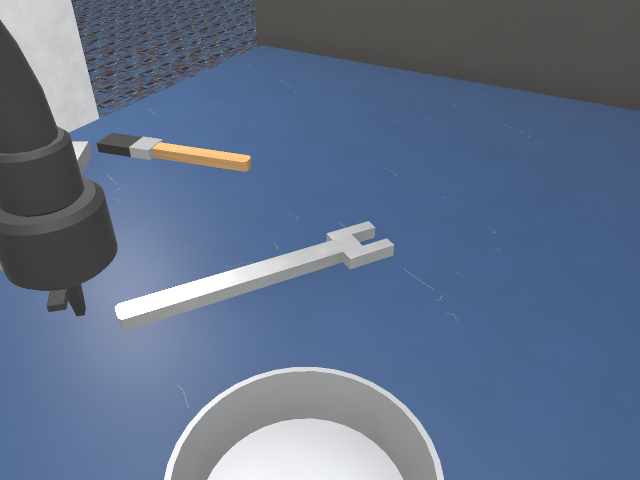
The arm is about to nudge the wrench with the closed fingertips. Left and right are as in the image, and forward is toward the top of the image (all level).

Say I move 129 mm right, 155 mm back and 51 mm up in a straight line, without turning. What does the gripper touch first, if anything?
Nothing
